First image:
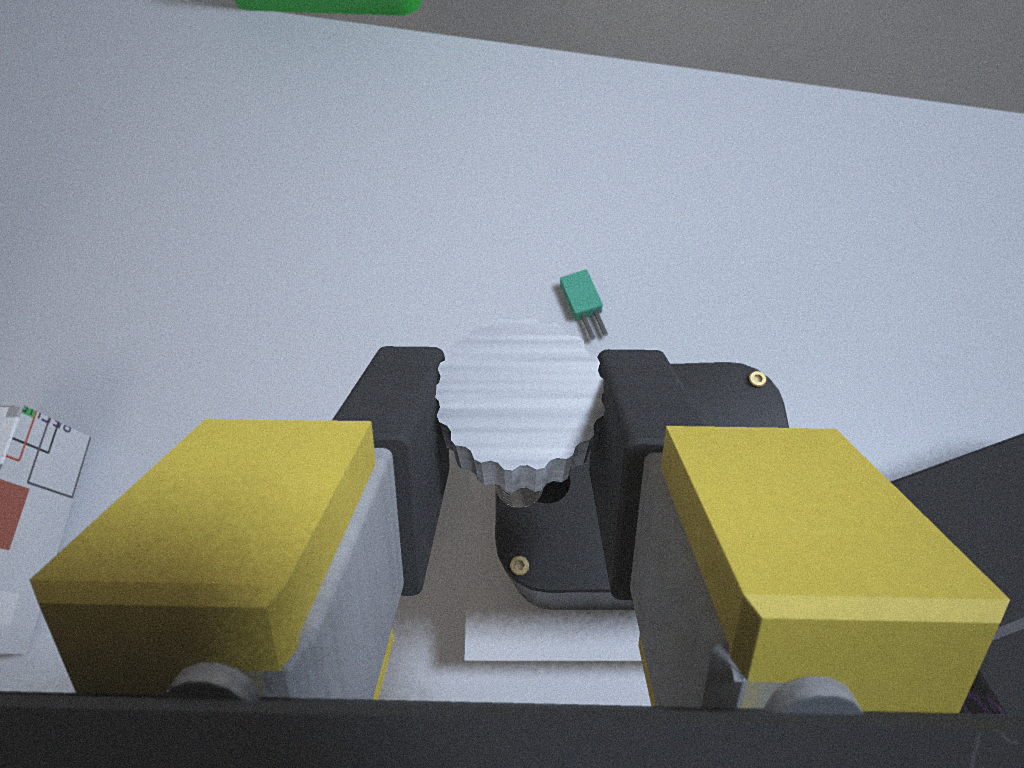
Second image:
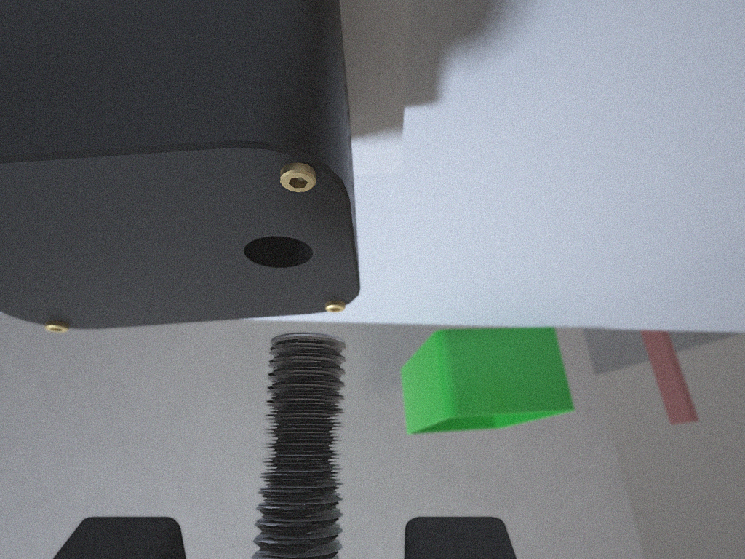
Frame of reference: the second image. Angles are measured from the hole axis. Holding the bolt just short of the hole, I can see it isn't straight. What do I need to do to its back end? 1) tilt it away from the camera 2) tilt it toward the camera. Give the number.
2
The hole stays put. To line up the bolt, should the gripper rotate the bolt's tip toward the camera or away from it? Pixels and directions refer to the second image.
Rotate the tip 4° away from the camera.
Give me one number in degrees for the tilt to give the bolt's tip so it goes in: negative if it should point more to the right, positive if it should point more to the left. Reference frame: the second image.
+3°
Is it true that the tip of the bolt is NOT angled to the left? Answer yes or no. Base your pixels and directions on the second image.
yes
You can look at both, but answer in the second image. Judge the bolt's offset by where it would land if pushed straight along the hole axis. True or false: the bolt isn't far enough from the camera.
True
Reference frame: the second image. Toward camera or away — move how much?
6.1 mm away from the camera.
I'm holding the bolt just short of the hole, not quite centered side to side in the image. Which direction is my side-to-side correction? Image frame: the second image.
Leftward.
